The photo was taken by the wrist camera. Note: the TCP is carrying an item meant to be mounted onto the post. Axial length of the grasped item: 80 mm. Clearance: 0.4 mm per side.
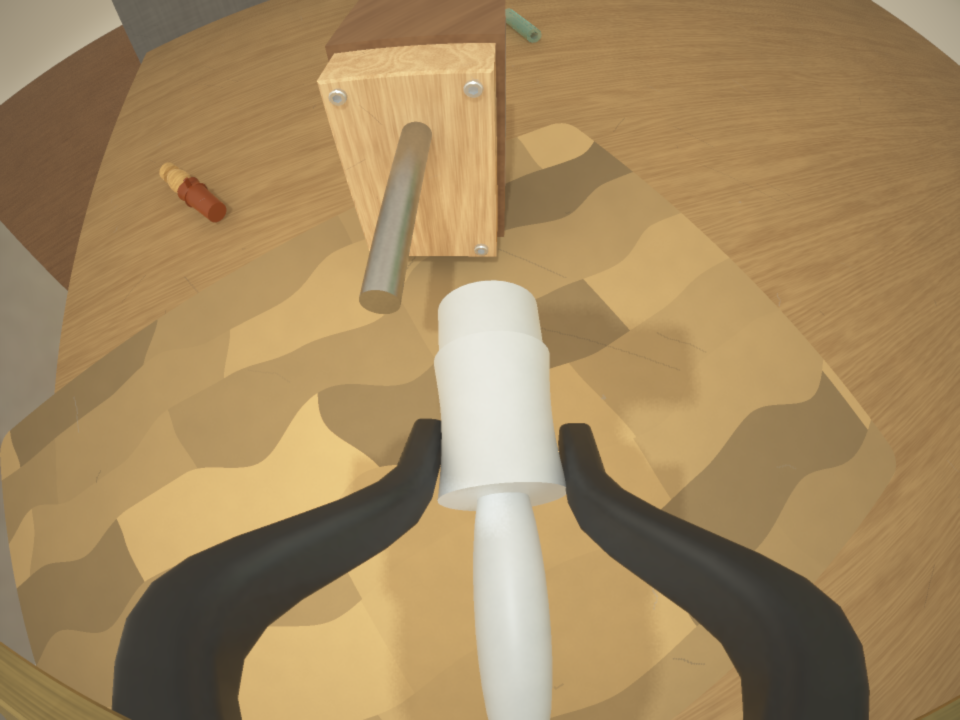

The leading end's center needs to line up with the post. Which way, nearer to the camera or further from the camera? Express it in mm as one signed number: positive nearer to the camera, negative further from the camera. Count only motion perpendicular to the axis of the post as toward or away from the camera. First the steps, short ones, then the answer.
Leading end at [487, 310], post at [379, 302]
Gap along the axis ≈ 2.0 mm
Pushed straight on, it lands at [487, 302]
Its miss has a component of 12.9 px nearer to the camera
Scale that way ≈ 2.68 px/mm
Offset = 12.9 / 2.68 = 4.8 mm
=> -4.8
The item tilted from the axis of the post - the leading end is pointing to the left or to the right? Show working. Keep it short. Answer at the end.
Leading end at [487, 310]
50 mm back along its center line: [508, 563]
If it were straight, that would be at [475, 564]
The difference has a component of 31.3 px to the right
At about 5.96 px/mm, that's 31.3 / 5.96 = 5.3 mm
Its tail end leans asin(5.3 / 50) = 6° that way, so its leading end points to the left
=> Left
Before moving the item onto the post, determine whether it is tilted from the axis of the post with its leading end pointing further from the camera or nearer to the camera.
Further
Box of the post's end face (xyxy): [358, 290, 400, 314]
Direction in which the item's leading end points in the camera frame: [-0.06, -0.88, 0.47]
